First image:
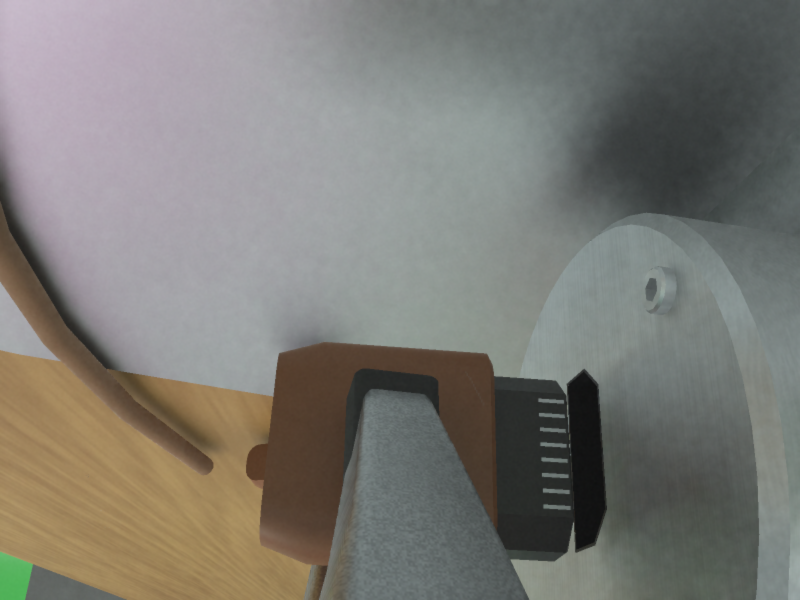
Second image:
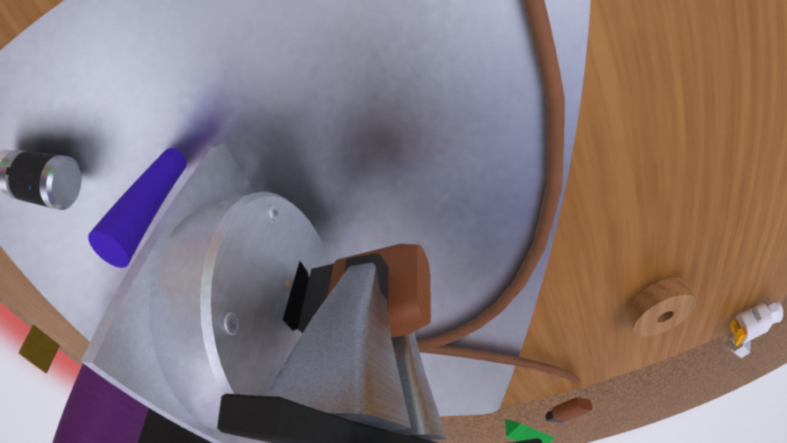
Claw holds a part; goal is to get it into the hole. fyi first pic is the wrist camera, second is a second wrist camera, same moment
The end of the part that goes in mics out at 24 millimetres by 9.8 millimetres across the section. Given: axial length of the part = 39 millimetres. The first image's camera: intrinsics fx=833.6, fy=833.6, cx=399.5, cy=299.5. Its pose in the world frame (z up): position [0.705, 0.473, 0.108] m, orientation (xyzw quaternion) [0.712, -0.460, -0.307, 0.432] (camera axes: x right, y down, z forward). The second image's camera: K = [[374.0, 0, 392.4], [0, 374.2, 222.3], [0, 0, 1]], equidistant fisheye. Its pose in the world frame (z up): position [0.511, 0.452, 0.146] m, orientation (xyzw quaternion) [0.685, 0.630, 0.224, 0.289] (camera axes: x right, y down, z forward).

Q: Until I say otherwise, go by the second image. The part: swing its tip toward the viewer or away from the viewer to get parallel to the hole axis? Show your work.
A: If it were straight, the part would be seen about 62° from end-on
It's seen about 57° from end-on
Its back end leans 62 - 57 = 5° toward the viewer, so its tip points away from the viewer
Final answer: toward
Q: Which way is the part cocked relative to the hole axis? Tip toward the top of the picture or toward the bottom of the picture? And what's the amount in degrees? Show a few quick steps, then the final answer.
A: Tip at (312, 305)
30 mm back along its center line: (394, 289)
If it were straight, that would be at (398, 295)
The difference has a component of 6.3 px toward the top of the picture
At about 3.27 px/mm, that's 6.3 / 3.27 = 1.9 mm
Its back end leans asin(1.9 / 30) = 4° that way, so its tip points toward the bottom of the picture
Final answer: down, 4°
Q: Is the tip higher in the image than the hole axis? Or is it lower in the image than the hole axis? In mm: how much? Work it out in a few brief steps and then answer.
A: Tip at (312, 305), hole at (298, 297)
Gap along the axis ≈ 4.7 mm
Pushed straight in, it lands at (300, 306)
Its miss has a component of 8.9 px toward the bottom of the picture
Scale that way ≈ 2.94 px/mm
Offset = 8.9 / 2.94 = 3.0 mm
Final answer: lower, 3.0 mm
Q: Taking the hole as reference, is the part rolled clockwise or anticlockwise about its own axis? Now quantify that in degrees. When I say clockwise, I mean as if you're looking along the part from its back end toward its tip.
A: anticlockwise, 2°
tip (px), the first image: (560, 464)
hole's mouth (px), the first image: (586, 454)
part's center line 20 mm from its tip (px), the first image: (415, 455)
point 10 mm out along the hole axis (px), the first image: (518, 448)
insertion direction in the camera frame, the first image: [0.98, 0.12, 0.17]
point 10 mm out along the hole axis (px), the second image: (324, 294)
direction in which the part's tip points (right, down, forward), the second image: [-0.92, 0.25, 0.31]
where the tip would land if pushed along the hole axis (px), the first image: (592, 467)
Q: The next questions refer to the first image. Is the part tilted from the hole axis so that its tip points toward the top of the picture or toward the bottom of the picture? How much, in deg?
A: up, 2°
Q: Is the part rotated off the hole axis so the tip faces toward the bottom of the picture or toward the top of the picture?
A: up
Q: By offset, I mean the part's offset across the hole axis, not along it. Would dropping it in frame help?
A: No
